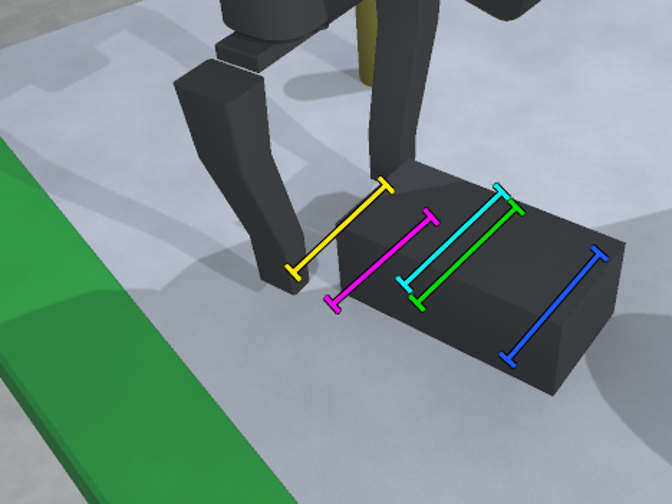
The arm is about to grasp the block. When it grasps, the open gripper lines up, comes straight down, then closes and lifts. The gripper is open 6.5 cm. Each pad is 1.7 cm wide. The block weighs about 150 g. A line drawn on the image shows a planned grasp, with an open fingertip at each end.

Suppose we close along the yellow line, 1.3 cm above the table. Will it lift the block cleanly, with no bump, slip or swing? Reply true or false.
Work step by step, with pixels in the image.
Open fingertips: (293, 272) and (386, 184)
Way in: clear.
Between the pads: nothing. They close 0.5 cm to the side of it.
Answer: false
